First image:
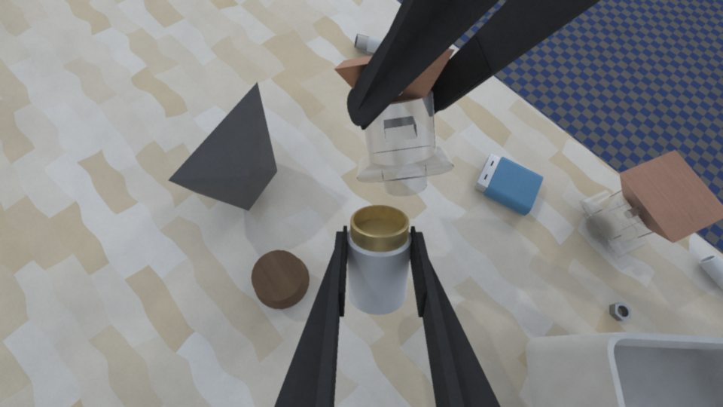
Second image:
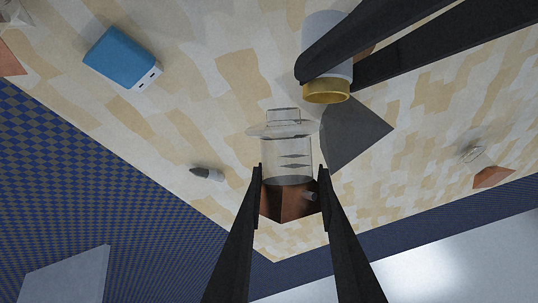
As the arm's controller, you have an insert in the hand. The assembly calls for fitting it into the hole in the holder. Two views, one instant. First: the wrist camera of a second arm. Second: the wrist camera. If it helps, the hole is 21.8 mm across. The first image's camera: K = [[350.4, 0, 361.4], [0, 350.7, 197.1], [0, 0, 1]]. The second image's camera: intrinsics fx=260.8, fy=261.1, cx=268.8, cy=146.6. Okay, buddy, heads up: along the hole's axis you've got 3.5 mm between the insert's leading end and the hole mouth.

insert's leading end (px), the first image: (405, 187)
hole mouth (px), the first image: (379, 219)
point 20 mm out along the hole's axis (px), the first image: (381, 175)
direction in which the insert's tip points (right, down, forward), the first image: [0.15, 0.90, 0.42]
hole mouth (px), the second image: (325, 98)
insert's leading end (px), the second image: (282, 109)
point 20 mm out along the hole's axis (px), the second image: (325, 136)
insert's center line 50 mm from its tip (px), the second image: (288, 194)
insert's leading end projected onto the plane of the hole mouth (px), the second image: (282, 103)
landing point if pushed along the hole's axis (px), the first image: (405, 194)
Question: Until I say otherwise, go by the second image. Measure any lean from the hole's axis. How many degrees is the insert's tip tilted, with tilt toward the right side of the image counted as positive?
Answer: -5°
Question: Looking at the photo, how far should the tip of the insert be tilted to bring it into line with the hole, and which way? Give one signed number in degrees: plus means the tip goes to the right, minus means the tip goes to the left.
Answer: 5°
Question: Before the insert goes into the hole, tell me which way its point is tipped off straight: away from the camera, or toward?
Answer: Toward
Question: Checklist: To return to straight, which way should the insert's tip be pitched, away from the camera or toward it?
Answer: The tip should be pitched 9° away from the camera.
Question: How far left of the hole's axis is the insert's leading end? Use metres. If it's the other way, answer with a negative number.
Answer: 0.0234
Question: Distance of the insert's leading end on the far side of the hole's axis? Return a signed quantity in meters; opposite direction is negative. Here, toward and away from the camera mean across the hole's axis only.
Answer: 0.0095
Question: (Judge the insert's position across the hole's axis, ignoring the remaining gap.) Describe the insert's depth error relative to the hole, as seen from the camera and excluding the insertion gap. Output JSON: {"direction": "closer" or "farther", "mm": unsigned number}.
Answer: {"direction": "farther", "mm": 9.5}
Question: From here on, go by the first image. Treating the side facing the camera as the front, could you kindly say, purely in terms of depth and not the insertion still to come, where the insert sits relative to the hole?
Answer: Behind it
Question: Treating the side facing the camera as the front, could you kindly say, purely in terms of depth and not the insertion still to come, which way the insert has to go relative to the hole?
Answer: Toward the front
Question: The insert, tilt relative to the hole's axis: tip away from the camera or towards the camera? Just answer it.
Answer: towards
